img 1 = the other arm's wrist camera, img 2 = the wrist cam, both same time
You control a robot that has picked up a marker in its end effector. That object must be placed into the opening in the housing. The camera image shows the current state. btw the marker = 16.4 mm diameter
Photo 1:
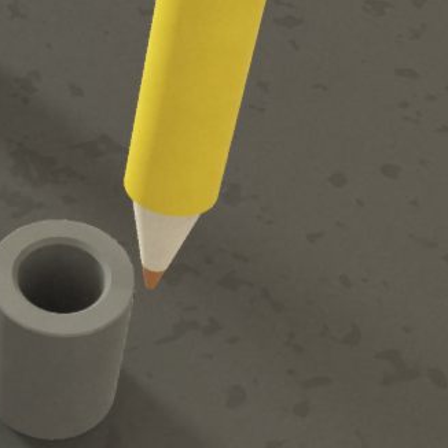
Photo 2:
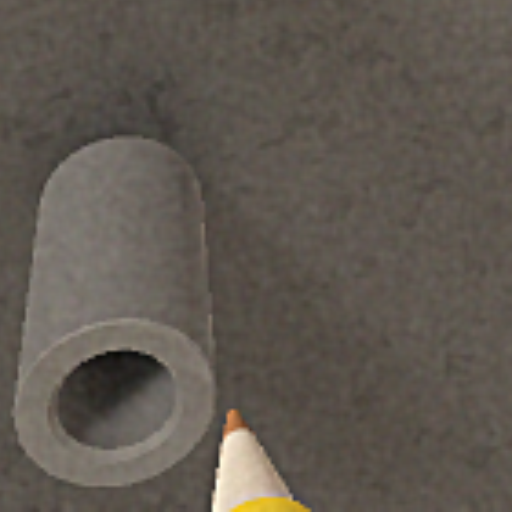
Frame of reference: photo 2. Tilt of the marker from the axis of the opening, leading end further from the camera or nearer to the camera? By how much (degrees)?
10 degrees further
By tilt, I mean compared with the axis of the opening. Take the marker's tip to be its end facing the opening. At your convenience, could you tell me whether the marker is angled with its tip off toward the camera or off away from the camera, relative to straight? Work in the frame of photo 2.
Away
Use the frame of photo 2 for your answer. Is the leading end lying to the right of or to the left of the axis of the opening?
Right
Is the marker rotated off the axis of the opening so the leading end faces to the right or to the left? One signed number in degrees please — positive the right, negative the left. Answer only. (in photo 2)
-3
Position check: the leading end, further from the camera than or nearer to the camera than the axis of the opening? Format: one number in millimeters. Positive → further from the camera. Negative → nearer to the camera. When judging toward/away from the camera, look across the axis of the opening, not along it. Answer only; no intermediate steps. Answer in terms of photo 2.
3.8
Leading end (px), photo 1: (150, 286)
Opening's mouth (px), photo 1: (61, 274)
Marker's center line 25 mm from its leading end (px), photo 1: (172, 180)
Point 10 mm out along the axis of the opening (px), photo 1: (65, 241)
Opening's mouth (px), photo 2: (116, 406)
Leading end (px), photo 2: (233, 414)
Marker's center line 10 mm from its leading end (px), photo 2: (243, 472)
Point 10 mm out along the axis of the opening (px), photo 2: (115, 478)
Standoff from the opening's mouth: 0.3 mm
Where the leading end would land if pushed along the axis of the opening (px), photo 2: (232, 412)
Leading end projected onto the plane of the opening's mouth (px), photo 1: (149, 287)
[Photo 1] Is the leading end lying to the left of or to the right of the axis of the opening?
Right
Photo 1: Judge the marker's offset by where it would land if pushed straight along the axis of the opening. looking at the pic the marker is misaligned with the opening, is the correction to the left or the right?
to the left
